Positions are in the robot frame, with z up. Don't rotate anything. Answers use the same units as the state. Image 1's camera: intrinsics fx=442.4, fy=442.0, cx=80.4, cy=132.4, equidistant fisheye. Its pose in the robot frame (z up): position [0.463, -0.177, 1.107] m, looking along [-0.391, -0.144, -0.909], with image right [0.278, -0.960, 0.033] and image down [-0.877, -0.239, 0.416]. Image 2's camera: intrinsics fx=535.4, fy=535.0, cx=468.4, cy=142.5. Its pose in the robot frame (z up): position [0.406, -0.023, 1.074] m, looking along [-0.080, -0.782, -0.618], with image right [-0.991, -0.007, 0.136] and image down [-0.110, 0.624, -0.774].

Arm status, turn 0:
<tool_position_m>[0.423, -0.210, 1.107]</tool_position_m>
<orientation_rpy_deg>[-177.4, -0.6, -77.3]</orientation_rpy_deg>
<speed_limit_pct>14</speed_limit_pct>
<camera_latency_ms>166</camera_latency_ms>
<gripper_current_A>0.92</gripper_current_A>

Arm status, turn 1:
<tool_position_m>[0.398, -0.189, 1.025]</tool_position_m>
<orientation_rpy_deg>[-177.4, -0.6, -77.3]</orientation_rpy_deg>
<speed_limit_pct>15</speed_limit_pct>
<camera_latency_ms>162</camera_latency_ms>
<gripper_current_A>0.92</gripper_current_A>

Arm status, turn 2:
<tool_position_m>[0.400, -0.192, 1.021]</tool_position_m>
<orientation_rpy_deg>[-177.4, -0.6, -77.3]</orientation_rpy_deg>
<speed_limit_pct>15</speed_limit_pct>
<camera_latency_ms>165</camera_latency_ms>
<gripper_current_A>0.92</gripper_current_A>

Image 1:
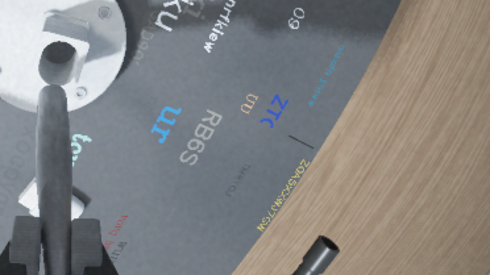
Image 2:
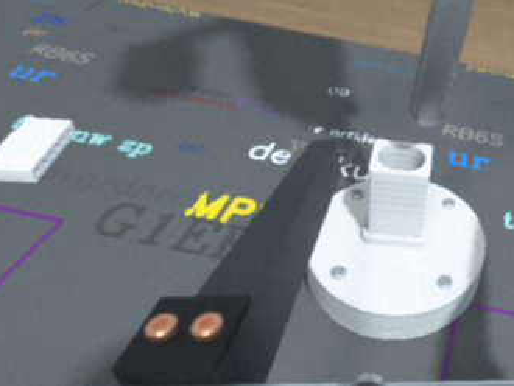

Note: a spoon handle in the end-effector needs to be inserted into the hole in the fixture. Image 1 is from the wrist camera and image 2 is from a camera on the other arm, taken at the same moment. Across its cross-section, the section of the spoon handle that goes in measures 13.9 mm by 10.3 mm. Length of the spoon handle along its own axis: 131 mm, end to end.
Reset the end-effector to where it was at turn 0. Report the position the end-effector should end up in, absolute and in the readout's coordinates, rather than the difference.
[0.423, -0.210, 1.107]
